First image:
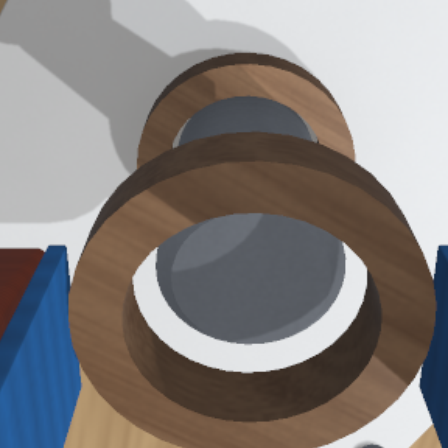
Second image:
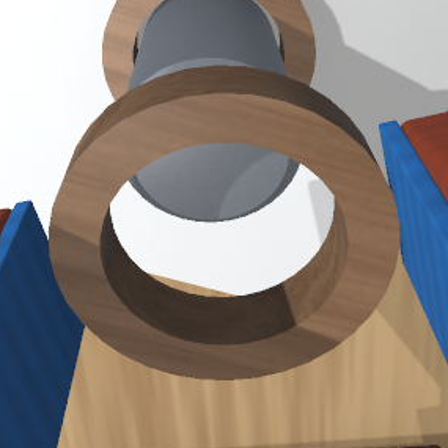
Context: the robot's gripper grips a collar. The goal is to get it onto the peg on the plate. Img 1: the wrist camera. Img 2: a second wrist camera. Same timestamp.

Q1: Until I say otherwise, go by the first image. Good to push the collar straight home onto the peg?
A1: No. Move the collar 3.8 mm away from the camera. Then guide it straight on.
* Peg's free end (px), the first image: (251, 280)
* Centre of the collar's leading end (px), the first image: (249, 281)
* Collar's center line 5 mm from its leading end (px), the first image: (251, 315)
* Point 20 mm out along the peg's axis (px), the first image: (258, 439)
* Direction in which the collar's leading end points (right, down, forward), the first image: [0.00, -0.34, 0.94]
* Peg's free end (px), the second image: (210, 153)
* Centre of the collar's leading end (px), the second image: (222, 208)
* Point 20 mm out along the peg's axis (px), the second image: (212, 292)
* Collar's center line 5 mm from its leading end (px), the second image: (223, 241)
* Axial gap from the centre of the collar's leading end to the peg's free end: 5.0 mm
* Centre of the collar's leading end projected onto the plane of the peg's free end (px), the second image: (220, 180)
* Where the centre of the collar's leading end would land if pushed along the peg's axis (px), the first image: (248, 252)
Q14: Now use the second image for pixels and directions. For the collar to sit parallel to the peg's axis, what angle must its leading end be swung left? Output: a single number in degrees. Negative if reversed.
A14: 0
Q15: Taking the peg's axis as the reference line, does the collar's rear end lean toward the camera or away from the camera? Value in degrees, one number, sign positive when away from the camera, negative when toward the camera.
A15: 0
